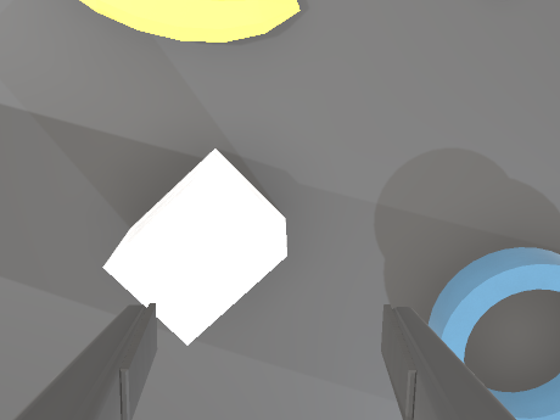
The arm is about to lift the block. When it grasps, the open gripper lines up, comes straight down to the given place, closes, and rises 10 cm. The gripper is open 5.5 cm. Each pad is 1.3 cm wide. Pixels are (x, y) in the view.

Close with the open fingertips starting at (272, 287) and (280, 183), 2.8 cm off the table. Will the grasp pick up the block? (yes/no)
no
